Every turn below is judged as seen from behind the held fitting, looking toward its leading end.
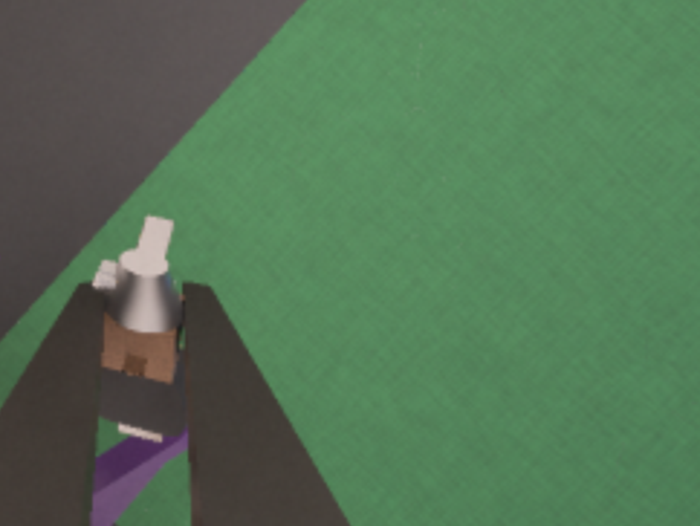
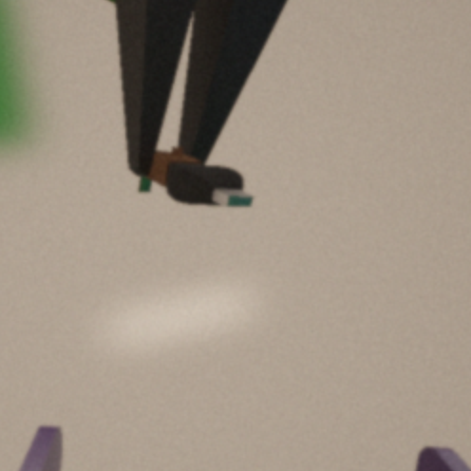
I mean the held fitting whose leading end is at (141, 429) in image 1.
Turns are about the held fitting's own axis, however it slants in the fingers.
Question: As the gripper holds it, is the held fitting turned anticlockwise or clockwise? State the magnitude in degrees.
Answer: Clockwise, 13°
